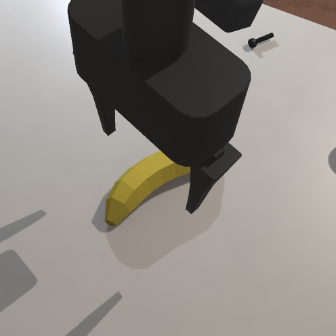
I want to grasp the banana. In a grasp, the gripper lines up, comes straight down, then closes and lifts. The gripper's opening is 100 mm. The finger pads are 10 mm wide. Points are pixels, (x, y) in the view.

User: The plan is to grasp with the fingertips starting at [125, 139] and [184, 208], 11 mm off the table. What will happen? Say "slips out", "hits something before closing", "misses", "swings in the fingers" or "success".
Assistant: success
